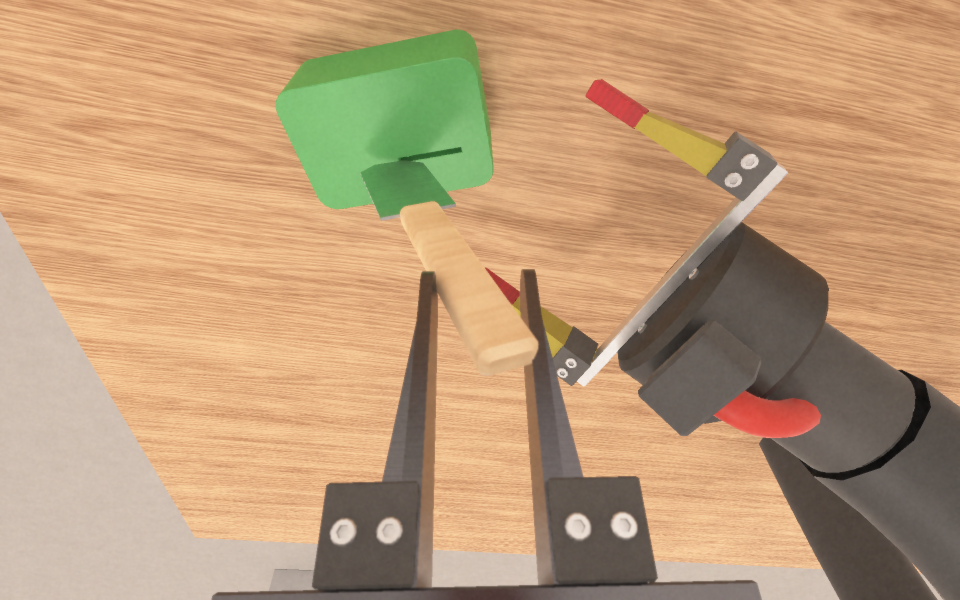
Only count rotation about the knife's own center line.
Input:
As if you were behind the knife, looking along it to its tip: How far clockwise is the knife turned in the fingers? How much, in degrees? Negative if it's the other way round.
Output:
-2
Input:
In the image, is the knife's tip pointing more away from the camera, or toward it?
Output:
away
